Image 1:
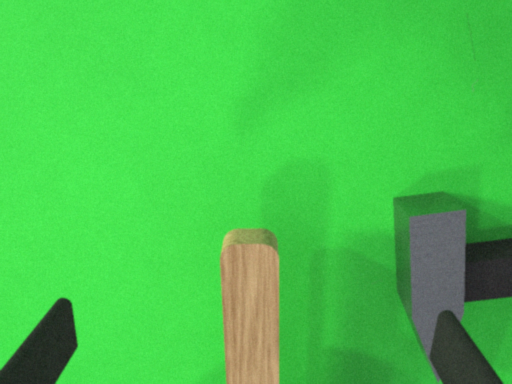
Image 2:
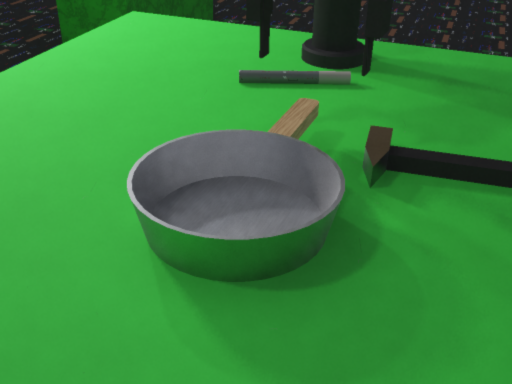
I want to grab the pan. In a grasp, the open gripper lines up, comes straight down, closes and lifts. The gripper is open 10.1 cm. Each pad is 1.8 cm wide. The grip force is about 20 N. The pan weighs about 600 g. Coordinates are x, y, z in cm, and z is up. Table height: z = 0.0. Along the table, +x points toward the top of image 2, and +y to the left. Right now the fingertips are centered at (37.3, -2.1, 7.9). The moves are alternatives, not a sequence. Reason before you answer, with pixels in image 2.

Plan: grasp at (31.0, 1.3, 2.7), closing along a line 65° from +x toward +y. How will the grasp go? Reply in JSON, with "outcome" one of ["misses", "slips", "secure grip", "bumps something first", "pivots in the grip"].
Open fingertips: (231, 130) and (330, 152)
Their height above the table: 2.7 cm
Way in: clear.
The fingers overlap it by 1.4 cm from their tips.
Width at the pads: 2.2 cm
Once gripped, the pads press on it head-on.
Weight: about 600 g
Center of mass: (239, 204), 9.7 cm horizontally from the middle of where it's gripped
That's more twist than the pads can resist.
Answer: {"outcome": "pivots in the grip"}

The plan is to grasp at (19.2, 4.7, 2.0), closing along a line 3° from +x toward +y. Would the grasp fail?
Open fingertips: (237, 183) and (241, 258)
Their height above the table: 2.0 cm
Way in: a finger hits the pan at (252, 244).
Answer: Yes.

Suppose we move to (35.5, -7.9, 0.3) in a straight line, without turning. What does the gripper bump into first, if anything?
Path of the gripper's tip: (313, 64) to (366, 143)
Height above the table: 7.9 cm to 0.3 cm
After 6.1 cm, a finger hits the pan at (298, 106).
Answer: The pan

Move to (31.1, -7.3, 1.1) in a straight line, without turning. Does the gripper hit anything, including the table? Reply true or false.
Path of the gripper's tip: (313, 64) to (369, 156)
Height above the table: 7.9 cm to 1.1 cm
After 6.1 cm, a finger hits the pan at (297, 104).
Answer: true
